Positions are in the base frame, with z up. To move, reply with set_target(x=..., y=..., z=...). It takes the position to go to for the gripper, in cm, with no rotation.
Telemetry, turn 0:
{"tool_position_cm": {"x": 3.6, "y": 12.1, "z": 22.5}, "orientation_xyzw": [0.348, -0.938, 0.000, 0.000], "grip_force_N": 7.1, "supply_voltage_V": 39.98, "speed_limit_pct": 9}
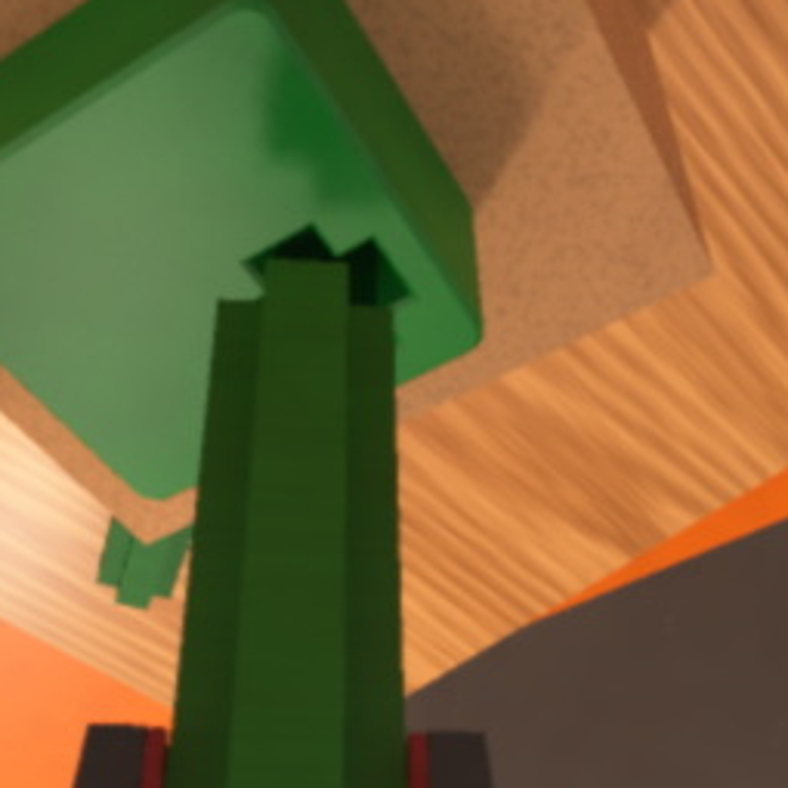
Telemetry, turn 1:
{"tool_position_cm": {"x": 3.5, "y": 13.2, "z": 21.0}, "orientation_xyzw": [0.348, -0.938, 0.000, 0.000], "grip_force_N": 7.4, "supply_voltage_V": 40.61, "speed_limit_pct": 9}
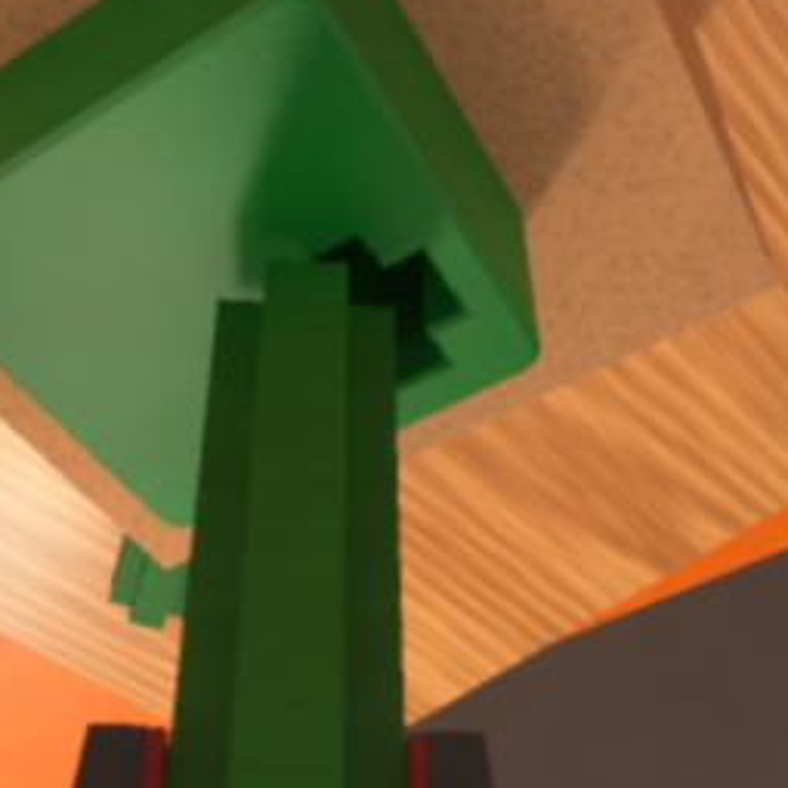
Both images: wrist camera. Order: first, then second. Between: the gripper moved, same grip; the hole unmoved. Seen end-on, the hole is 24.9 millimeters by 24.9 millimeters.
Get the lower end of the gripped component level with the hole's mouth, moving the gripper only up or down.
set_target(x=3.5, y=13.2, z=20.1)

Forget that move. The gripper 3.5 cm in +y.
set_target(x=3.5, y=16.7, z=21.0)
